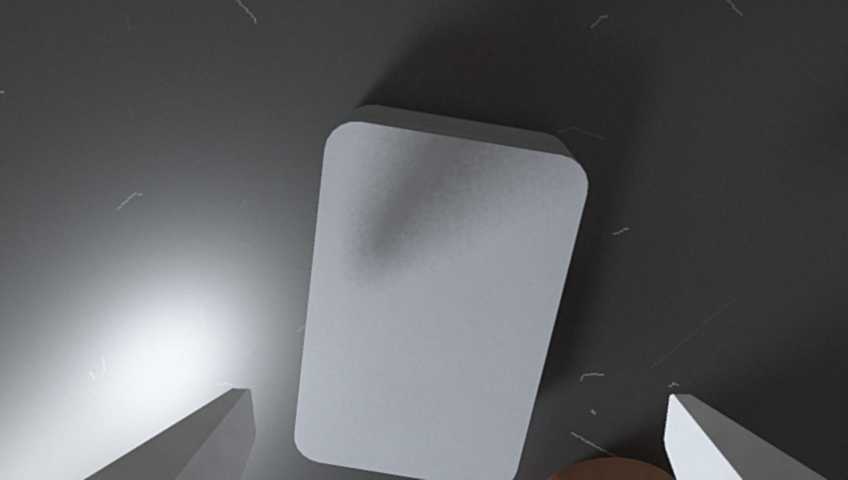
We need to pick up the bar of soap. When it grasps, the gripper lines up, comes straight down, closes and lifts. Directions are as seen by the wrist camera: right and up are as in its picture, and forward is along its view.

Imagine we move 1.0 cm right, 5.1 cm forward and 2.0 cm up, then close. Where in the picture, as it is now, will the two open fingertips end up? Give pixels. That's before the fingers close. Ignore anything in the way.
(340, 286) and (633, 287)

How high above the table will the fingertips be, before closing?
0.0 cm

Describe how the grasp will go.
A finger hits the bar of soap on the way in.

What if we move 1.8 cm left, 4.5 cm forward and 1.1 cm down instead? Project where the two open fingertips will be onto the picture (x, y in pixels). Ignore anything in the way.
(228, 409) and (528, 414)
